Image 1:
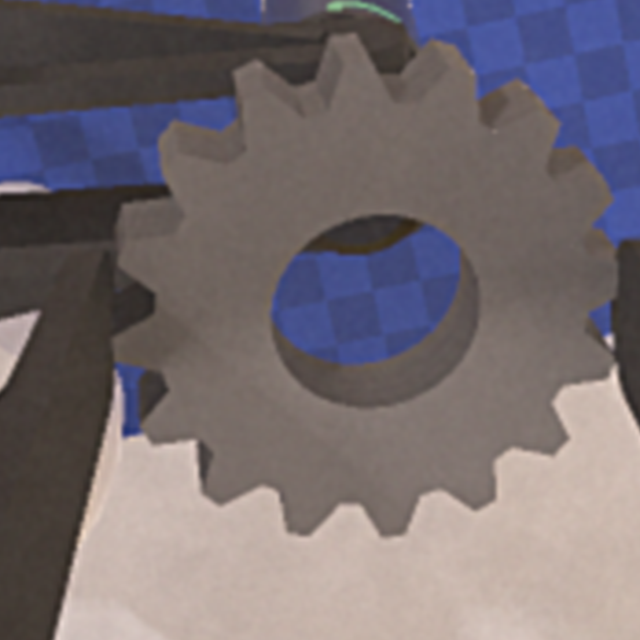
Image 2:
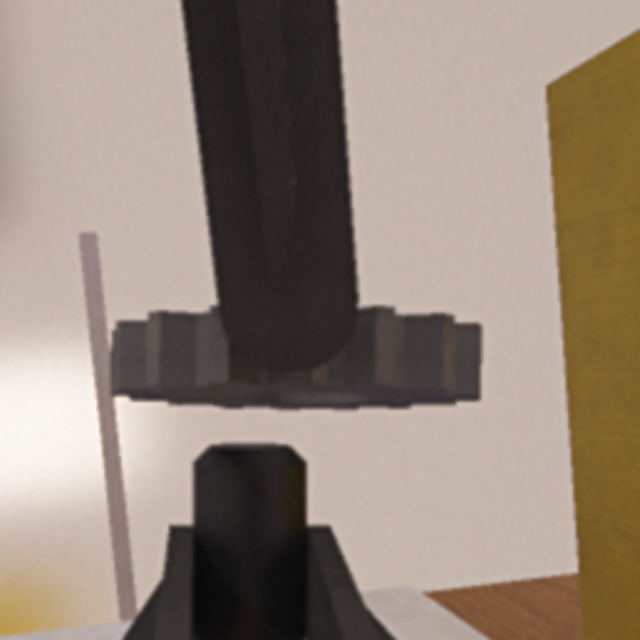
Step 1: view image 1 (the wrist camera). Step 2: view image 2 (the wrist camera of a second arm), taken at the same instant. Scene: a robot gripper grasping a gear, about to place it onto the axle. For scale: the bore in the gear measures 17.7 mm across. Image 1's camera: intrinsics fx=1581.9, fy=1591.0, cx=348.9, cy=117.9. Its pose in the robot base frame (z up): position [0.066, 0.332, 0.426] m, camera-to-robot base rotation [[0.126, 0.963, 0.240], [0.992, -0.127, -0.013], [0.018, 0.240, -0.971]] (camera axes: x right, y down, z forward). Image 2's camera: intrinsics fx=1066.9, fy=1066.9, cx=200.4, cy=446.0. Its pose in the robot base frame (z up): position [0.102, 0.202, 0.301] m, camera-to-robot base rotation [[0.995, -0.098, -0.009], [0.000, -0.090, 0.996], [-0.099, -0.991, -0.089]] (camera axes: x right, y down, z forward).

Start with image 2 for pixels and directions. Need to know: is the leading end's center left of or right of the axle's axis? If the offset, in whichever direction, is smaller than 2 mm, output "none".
right
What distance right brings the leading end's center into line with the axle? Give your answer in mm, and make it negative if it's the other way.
-5.1
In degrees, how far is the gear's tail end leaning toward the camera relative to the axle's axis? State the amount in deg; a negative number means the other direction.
-6.4
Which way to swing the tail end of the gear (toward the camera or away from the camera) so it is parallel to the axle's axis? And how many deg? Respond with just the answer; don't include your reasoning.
toward, 6.4°
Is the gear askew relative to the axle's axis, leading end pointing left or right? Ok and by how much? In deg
left, 0.5°
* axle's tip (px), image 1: [356, 194]
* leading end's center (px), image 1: [361, 273]
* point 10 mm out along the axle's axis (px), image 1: [362, 239]
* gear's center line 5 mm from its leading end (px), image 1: [371, 298]
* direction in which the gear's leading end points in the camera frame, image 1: [-0.15, -0.33, 0.93]
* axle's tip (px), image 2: [250, 445]
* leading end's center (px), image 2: [293, 398]
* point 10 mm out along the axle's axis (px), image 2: [250, 362]
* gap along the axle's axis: 5.7 mm
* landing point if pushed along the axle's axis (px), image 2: [293, 445]
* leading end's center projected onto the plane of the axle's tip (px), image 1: [358, 246]
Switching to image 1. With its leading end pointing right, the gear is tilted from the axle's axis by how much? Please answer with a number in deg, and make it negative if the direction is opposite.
-6.4
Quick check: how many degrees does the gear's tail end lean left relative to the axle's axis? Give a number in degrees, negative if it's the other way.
-6.4
